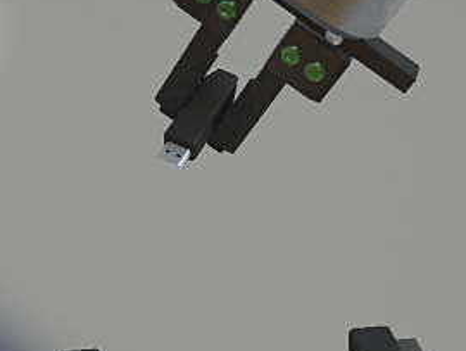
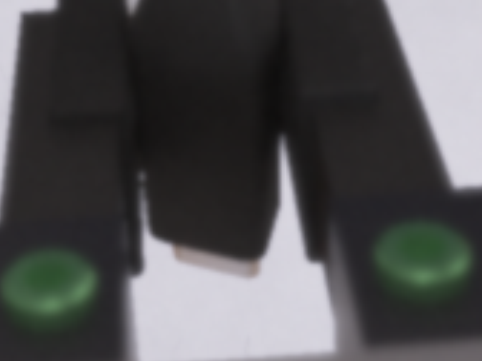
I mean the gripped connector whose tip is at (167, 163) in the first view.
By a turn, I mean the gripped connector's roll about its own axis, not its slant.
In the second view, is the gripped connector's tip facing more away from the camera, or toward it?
away

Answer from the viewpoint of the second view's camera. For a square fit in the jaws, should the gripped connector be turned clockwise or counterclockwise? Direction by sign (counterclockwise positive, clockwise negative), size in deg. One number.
20.2

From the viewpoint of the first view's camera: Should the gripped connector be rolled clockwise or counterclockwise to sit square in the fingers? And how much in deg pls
clockwise, 20.2°

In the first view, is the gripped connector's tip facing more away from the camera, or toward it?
toward
